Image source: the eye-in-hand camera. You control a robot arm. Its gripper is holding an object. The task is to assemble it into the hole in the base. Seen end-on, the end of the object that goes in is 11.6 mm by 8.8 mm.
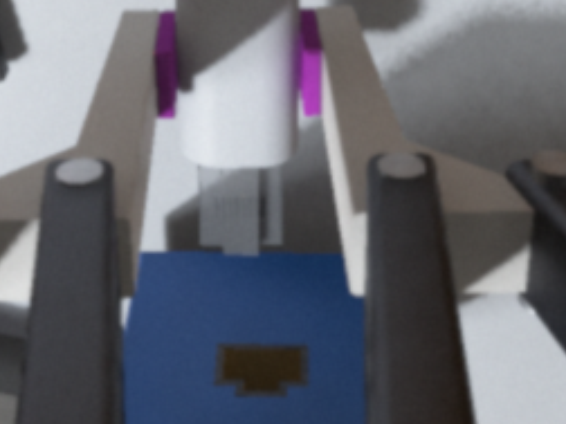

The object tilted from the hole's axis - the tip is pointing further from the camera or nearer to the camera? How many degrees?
0°
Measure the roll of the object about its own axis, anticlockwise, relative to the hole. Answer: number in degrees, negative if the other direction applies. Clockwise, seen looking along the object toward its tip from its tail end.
3
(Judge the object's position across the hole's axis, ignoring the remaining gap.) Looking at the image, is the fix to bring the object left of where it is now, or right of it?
The fix is to bring it right.
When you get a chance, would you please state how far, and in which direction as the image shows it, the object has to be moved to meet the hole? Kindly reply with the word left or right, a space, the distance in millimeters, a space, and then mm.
right 2.9 mm
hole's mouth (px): (261, 364)
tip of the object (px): (240, 232)
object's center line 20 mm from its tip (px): (239, 112)
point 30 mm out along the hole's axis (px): (260, 199)
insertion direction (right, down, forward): [0.02, 0.92, 0.39]
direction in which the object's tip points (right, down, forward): [0.01, 0.92, 0.38]
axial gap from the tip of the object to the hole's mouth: 24.3 mm
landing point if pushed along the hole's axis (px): (242, 364)
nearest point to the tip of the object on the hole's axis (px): (260, 232)
